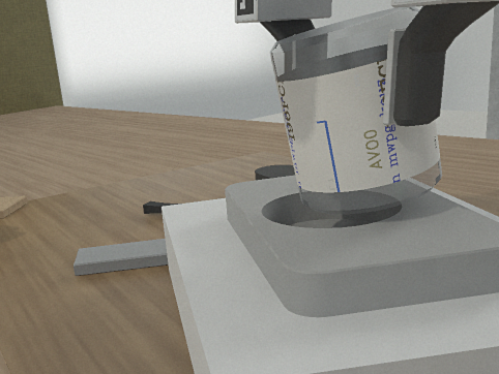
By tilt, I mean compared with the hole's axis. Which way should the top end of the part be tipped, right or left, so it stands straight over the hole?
It should be tipped right.
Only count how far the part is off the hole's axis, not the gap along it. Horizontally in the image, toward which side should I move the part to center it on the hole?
The left.
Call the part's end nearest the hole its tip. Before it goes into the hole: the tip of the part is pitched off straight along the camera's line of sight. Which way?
Away from the lens
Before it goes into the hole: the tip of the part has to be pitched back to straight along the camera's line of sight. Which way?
Toward the lens
